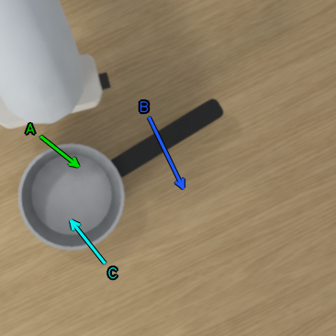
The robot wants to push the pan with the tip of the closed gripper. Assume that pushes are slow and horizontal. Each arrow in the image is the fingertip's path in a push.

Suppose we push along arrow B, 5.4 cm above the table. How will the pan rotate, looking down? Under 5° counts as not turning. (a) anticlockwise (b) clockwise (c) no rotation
b
